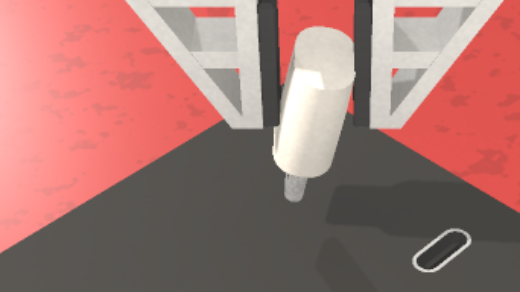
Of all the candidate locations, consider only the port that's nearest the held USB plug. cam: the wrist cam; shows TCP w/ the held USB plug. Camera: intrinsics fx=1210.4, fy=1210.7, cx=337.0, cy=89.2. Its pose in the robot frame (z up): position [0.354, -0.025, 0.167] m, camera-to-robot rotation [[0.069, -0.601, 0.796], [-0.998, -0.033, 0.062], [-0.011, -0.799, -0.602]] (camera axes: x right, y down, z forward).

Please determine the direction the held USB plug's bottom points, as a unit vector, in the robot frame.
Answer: [0.16, 0.21, -0.97]
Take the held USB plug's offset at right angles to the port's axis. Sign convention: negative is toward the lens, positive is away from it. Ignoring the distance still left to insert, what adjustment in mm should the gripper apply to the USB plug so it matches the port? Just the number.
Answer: -8.6
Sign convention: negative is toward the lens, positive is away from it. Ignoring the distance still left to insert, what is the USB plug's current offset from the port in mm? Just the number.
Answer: 8.6
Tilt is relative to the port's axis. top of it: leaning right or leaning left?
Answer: right
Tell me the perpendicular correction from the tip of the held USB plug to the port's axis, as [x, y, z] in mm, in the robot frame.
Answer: [-7.6, -20.6, 0.0]
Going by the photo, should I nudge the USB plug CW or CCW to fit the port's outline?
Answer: Nudge it 45° CW.
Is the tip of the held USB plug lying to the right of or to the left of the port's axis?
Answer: Left
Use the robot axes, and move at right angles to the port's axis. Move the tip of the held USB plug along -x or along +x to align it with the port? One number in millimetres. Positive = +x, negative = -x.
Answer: -7.6
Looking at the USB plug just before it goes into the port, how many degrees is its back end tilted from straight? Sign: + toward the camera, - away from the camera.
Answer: +10°
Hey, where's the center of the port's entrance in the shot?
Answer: (442, 250)
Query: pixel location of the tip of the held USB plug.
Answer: (294, 179)
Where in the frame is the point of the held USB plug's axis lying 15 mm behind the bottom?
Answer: (312, 107)
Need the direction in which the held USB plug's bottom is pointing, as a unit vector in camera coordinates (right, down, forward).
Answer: [-0.18, 0.67, 0.72]
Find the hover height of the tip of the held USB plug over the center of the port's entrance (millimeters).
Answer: 5.0 mm
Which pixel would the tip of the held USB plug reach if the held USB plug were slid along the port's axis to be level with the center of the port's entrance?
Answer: (295, 205)
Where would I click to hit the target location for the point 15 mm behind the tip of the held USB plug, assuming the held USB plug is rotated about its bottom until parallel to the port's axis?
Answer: (290, 92)
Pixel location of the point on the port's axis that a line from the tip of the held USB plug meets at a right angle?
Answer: (443, 223)
